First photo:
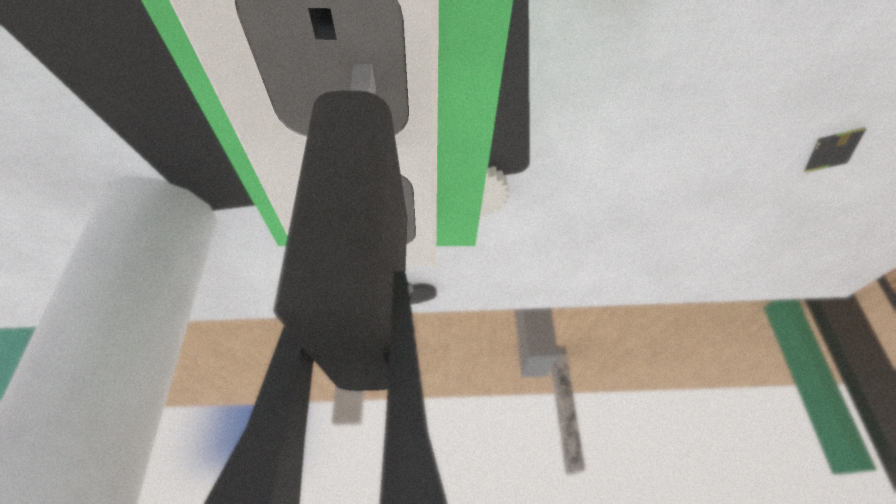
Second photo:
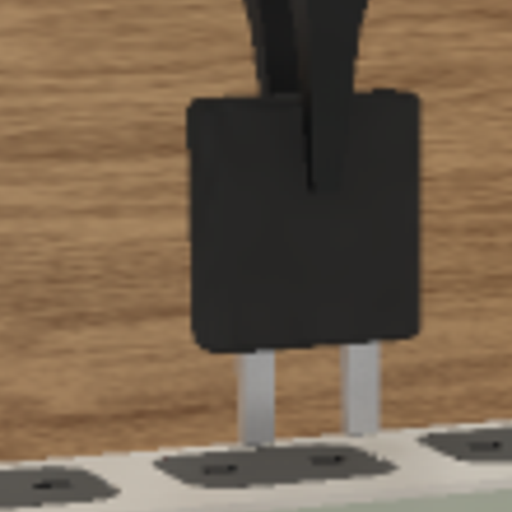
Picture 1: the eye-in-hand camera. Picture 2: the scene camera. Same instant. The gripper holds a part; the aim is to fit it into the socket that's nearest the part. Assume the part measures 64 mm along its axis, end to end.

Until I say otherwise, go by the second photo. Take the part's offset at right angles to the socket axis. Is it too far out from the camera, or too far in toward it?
Too far out from the camera, 11.4 mm.

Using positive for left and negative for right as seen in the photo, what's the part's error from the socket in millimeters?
-6.7 mm

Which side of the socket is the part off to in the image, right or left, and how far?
Right, 6.7 mm
